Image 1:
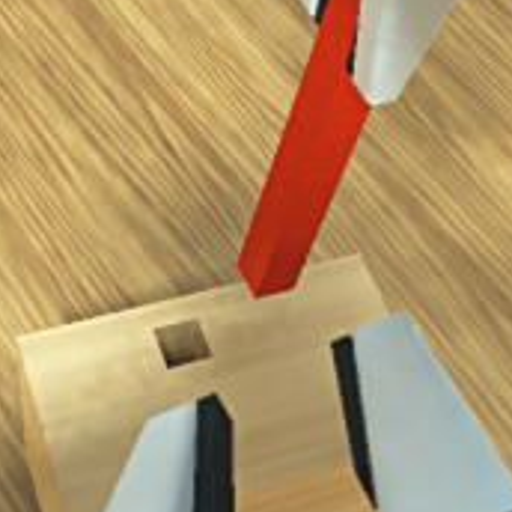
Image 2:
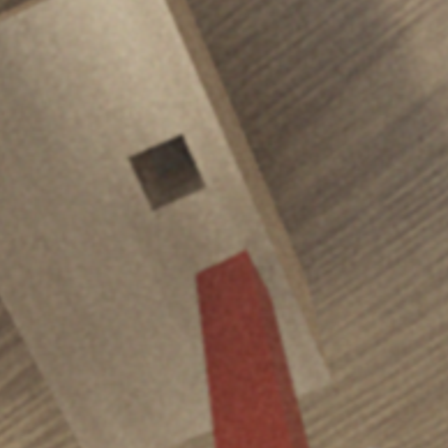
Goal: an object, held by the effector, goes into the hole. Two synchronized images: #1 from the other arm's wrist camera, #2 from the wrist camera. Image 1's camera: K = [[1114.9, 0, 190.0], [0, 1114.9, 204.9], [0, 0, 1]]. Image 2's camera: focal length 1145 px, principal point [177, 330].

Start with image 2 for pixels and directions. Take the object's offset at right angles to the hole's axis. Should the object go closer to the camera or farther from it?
Closer

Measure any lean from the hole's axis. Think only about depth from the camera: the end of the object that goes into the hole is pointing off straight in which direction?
Toward the camera

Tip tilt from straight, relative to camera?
5° toward the camera.

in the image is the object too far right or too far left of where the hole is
too far right

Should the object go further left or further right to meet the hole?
left

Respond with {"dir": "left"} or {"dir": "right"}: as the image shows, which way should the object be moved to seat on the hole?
{"dir": "left"}

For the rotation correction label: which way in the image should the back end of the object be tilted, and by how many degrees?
Left, 3°

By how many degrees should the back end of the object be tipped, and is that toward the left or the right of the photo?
3°, toward the left.
